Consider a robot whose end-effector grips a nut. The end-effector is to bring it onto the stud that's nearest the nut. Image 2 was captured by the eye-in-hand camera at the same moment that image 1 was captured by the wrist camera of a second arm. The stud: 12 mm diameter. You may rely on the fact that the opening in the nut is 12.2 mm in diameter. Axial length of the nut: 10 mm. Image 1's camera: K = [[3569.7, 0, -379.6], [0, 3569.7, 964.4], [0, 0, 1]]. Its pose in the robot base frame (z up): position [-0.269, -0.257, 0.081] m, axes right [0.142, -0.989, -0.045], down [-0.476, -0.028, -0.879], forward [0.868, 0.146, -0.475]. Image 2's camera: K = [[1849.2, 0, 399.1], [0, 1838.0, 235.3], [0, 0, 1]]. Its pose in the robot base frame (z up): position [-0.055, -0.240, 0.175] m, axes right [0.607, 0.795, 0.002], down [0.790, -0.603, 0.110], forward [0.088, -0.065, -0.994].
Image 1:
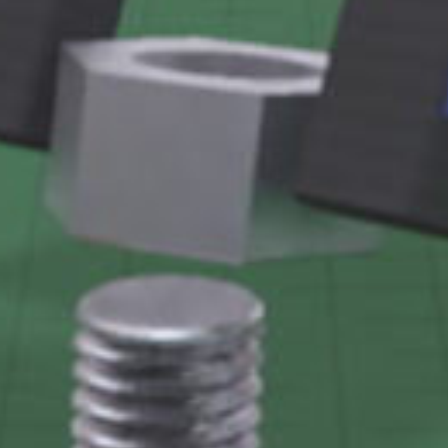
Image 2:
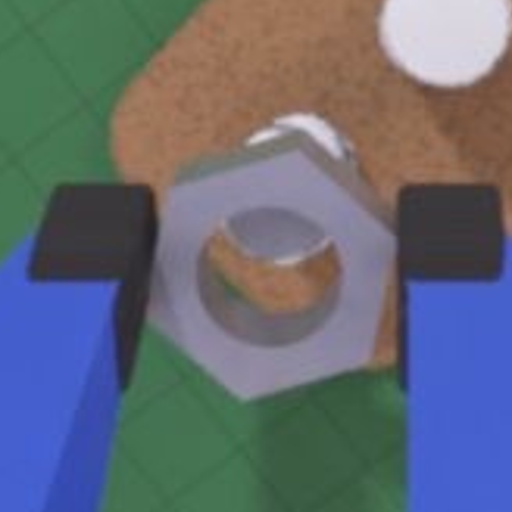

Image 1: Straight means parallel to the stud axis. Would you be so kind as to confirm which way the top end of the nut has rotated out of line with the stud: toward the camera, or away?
Away
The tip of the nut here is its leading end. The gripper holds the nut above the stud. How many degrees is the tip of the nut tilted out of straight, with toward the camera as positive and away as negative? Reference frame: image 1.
+6.6°
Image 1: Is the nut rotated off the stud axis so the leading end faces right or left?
left
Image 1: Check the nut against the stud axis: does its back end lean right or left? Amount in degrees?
4.8 deg right
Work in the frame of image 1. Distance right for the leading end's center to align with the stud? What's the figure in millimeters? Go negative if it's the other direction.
-2
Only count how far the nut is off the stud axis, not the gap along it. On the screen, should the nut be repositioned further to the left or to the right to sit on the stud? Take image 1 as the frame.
It should be repositioned further to the left.
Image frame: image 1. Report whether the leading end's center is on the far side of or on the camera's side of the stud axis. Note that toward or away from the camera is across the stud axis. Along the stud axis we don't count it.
far side
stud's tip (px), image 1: (169,302)
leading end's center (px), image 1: (208,229)
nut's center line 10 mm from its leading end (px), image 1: (227,67)
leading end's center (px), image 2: (277,246)
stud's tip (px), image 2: (280,200)
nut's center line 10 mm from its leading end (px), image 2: (269,277)
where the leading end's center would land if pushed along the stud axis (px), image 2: (279,241)
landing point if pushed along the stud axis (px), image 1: (206,288)
